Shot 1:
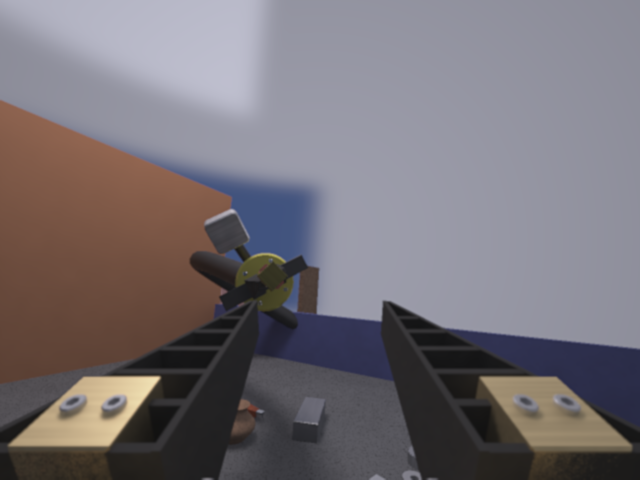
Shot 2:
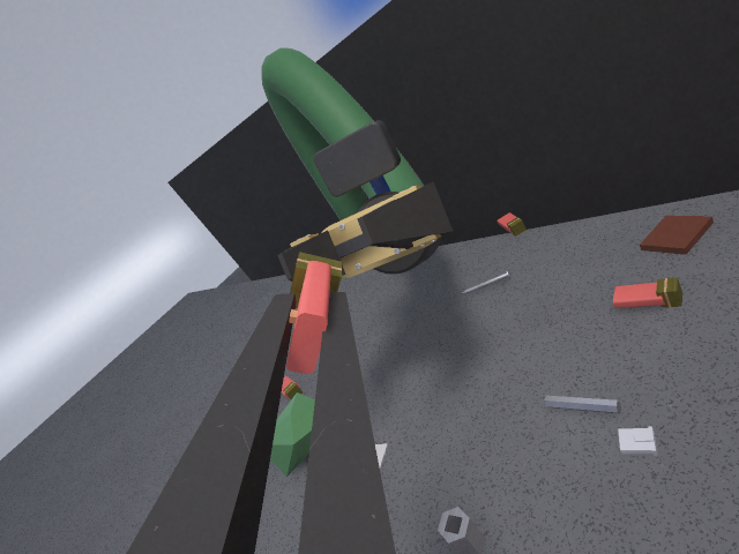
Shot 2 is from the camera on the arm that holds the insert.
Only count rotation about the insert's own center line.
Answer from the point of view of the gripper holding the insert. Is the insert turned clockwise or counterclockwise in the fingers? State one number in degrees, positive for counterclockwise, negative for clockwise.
-16.3
